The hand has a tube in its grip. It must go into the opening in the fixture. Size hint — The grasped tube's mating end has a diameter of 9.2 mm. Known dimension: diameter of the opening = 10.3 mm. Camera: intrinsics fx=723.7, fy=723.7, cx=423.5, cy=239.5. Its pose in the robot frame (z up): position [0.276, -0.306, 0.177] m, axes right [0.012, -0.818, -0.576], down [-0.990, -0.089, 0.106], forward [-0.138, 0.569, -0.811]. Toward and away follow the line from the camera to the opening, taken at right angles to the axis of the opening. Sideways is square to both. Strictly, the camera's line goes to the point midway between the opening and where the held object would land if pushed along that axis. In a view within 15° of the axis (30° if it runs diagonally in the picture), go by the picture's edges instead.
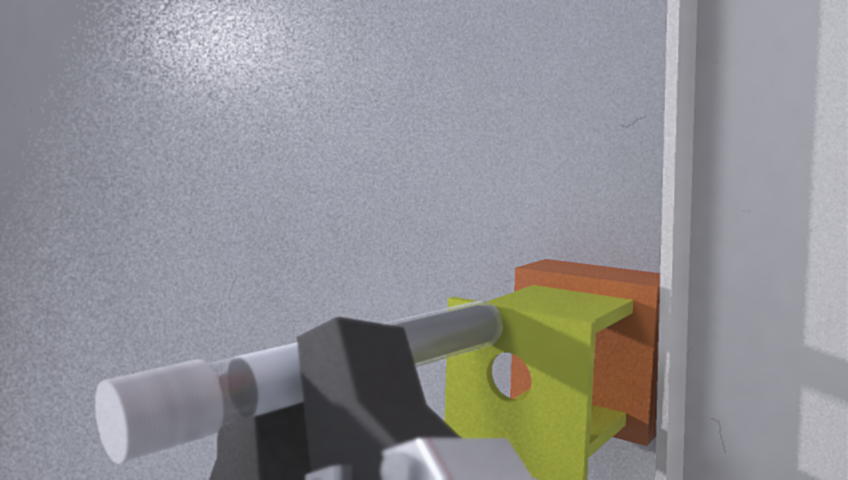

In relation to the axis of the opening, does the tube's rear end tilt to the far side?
Yes

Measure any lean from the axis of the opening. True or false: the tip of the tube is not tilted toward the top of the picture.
True

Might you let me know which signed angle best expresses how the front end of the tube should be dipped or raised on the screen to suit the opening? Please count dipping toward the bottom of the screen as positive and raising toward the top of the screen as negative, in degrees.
-5°

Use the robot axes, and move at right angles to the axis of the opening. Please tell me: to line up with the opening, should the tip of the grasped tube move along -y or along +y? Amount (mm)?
-y, 4.9 mm

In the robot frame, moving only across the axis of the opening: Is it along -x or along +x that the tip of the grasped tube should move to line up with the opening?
-x

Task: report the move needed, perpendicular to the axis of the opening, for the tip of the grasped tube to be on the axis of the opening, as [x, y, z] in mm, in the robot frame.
[-10.9, -4.9, 0.0]

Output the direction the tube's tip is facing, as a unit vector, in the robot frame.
[0.01, -0.20, -0.98]
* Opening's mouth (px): (508, 377)
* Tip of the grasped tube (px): (486, 322)
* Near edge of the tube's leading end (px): (500, 315)
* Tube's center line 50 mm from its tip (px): (273, 378)
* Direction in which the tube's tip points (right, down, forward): [0.73, -0.10, 0.68]

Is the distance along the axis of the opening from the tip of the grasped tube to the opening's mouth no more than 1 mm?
Yes
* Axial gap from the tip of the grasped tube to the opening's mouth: 1.0 mm
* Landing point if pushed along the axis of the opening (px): (489, 321)
